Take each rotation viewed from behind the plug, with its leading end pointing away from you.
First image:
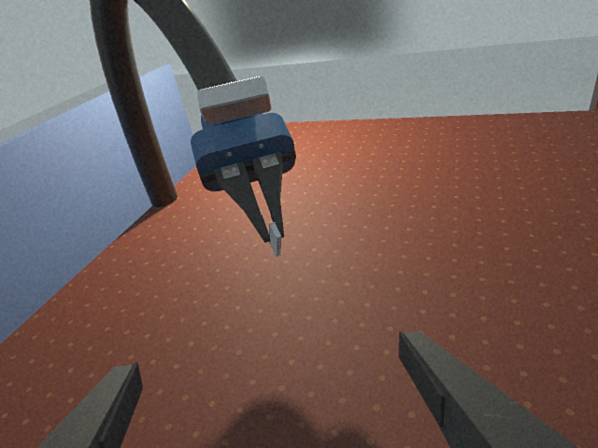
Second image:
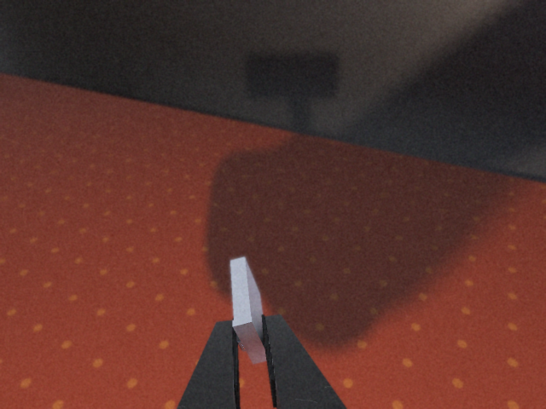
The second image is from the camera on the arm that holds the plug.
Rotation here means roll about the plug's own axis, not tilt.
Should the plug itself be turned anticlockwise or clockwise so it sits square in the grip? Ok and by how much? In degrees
12.3 degrees clockwise

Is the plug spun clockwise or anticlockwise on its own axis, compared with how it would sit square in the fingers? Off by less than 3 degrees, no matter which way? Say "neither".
anticlockwise
